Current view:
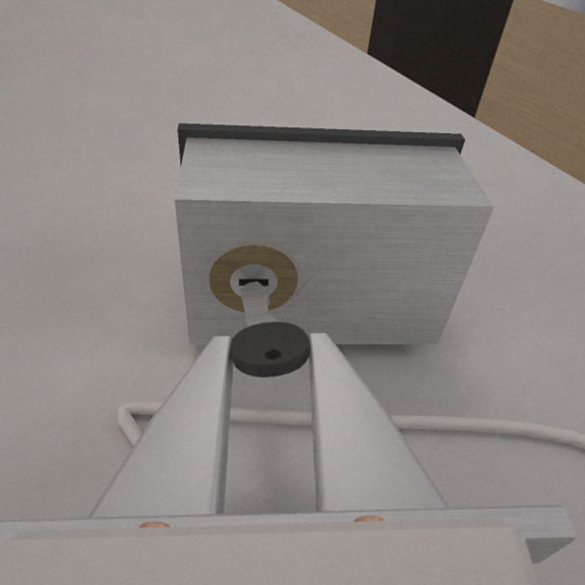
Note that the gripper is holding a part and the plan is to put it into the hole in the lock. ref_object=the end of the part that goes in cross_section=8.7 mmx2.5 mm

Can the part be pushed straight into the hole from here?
Not yet. Swing the part's tail end 6 degrees to the left and 17 degrees away from the viewer, pivoting on its tip. Twist it 6 degrees clockwise, as seen from its tail end. Then guide it straight in.
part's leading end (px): x=254, y=285
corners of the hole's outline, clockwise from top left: x=238, y=278, x=269, y=278, x=268, y=286, x=238, y=285
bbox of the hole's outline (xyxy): [238, 278, 269, 286]
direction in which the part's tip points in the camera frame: [-0.18, -0.42, 0.89]
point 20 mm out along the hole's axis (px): x=254, y=330
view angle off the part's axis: 26 degrees
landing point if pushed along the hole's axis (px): x=253, y=282
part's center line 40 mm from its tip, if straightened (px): x=255, y=394
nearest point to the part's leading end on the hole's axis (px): x=253, y=285
